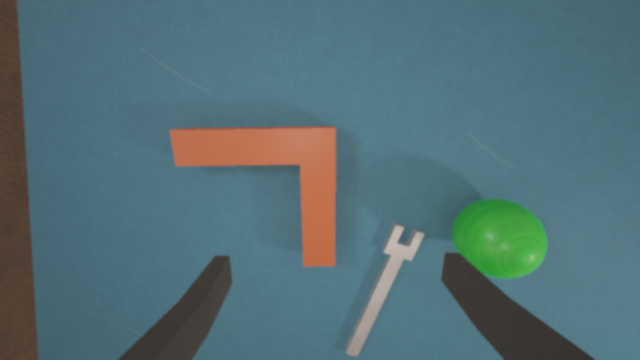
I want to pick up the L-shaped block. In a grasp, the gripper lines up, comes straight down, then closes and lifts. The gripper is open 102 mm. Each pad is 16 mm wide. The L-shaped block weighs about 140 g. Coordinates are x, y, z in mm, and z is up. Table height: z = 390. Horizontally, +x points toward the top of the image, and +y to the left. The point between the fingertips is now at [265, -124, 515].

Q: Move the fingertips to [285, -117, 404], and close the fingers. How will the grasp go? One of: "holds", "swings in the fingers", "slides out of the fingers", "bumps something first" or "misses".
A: holds

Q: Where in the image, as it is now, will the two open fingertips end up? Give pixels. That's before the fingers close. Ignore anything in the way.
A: [260, 173] and [376, 172]

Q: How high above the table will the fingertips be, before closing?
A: 14 mm
